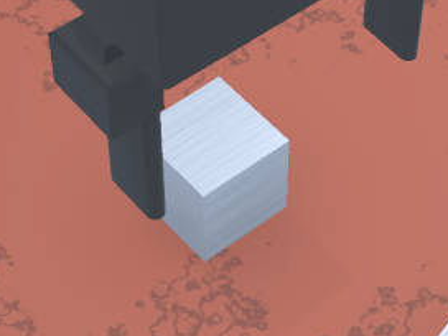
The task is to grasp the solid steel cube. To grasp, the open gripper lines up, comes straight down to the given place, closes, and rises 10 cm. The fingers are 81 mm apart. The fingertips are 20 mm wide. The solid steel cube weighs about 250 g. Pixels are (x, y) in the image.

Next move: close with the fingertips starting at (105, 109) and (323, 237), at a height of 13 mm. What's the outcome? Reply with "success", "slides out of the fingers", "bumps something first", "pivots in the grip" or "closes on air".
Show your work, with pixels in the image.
Way in: clear.
The fingers overlap it by 19 mm from their tips.
Width at the pads: 35 mm
Once gripped, the pads press on it about 5° from head-on.
Weight: about 250 g
Center of mass: (212, 169), 1 mm horizontally from the middle of where it's gripped
The pads can hold that.
Answer: success
